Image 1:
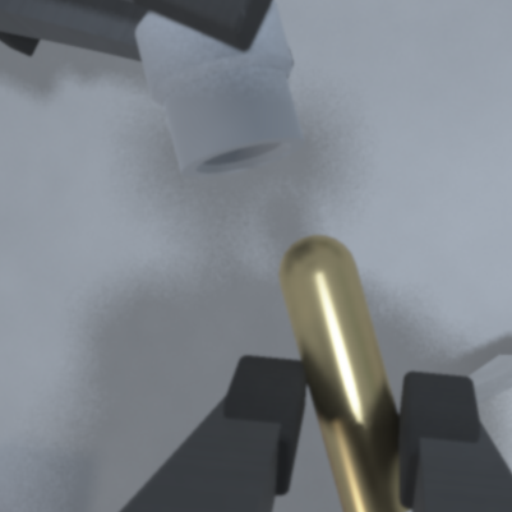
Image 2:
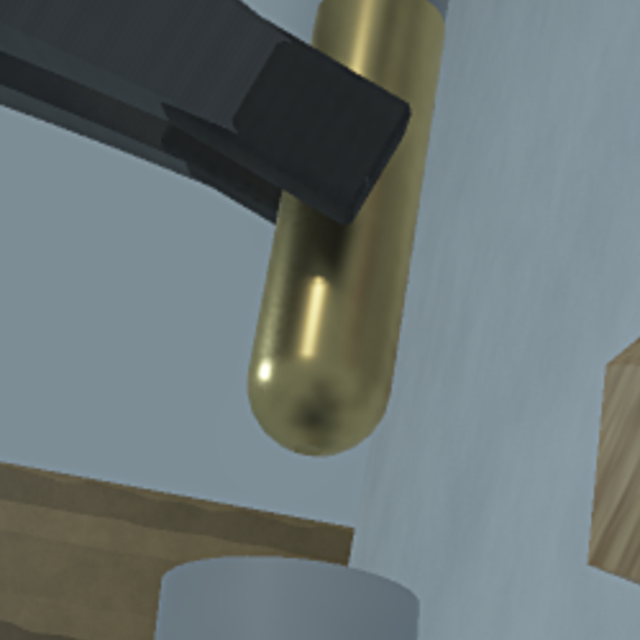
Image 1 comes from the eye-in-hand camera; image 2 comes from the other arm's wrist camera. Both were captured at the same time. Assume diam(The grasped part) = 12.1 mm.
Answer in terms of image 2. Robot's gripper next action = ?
Tilt the grasped part's tail end 4 deg left, pivoting on its tip. Move the grasped part 6.3 mm to the near side. Then guide it straight in.
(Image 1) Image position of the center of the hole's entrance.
(243, 158)
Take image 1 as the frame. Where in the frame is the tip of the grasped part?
(307, 236)
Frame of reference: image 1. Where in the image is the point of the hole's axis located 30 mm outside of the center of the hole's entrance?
(294, 347)
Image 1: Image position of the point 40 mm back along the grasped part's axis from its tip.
(378, 490)
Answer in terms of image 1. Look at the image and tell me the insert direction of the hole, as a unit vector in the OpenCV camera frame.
[-0.27, -0.96, 0.11]
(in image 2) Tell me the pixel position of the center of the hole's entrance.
(290, 596)
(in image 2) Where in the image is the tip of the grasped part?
(307, 449)
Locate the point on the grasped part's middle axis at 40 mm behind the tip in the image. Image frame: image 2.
(376, 47)
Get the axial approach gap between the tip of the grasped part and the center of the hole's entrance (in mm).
14.3 mm
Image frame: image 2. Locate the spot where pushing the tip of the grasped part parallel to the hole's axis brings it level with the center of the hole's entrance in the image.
(291, 618)
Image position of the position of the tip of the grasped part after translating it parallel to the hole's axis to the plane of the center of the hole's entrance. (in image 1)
(283, 147)
